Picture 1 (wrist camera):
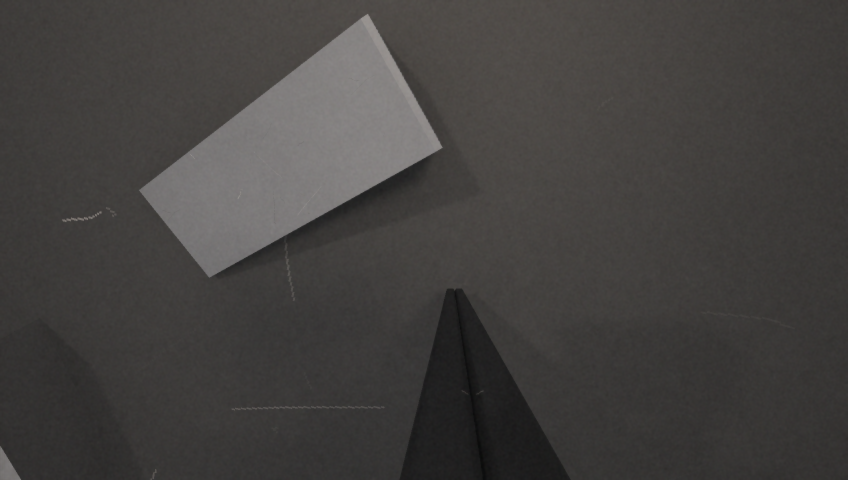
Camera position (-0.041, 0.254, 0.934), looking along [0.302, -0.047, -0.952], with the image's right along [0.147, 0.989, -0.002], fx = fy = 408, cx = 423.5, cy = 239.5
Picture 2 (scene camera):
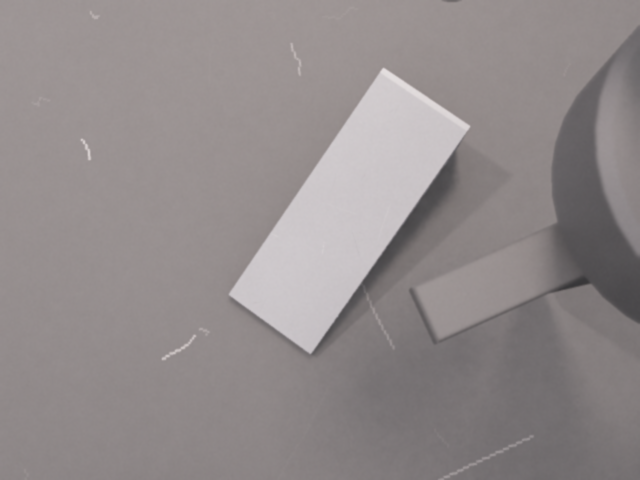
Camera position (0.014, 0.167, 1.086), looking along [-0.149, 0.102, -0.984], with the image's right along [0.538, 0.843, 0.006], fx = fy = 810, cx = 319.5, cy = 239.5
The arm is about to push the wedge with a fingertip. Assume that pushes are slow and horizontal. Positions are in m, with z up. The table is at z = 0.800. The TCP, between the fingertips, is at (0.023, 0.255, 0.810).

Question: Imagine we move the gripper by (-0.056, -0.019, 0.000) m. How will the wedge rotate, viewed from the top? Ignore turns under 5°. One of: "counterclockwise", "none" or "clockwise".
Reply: counterclockwise
